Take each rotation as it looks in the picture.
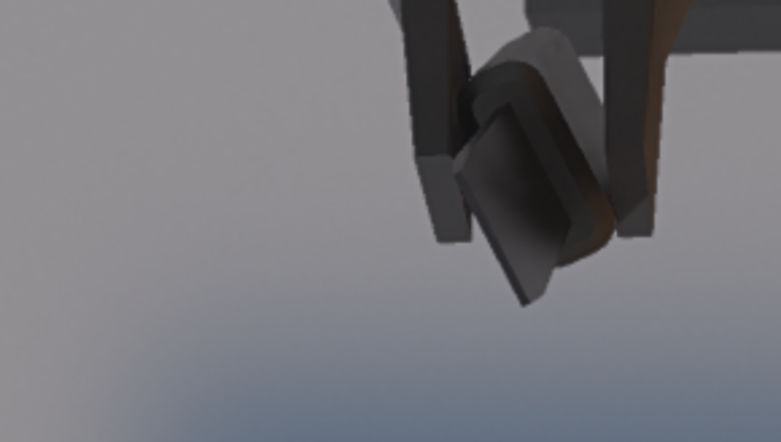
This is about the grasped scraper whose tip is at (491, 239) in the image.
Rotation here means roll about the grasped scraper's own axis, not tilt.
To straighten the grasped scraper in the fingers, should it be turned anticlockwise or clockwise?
clockwise
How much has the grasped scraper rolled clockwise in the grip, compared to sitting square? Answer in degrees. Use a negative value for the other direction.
-24.6
